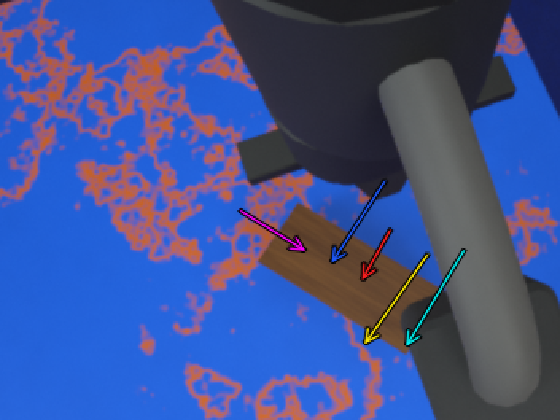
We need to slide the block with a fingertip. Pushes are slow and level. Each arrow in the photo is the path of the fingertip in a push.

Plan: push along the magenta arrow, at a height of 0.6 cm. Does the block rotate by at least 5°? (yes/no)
no

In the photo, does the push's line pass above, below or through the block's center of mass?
Through it

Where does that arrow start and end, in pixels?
From [240, 210] to [303, 249]
